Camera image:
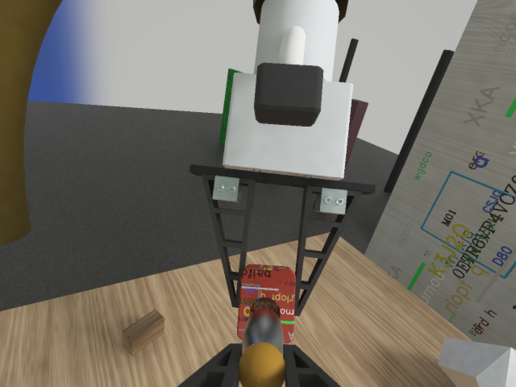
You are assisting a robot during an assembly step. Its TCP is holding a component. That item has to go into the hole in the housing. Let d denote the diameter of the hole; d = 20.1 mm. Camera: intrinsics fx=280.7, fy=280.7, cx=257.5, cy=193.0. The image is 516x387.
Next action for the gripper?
It's lined up and straight, so slide it straight in.
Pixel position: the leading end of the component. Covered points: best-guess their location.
(264,326)
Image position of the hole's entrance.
(264,313)
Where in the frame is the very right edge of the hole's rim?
(280,313)
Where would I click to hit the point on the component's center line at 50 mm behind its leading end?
(262,366)
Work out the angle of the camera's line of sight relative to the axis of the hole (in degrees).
13°
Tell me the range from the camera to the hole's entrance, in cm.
19.6 cm
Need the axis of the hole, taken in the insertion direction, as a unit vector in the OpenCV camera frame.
[0.04, 0.18, 0.98]
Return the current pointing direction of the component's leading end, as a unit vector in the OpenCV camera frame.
[0.04, 0.18, 0.98]
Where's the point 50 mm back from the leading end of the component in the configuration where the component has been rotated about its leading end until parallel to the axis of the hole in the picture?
(262,366)
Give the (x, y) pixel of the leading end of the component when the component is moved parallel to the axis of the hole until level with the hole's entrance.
(264,313)
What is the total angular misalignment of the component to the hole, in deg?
0°
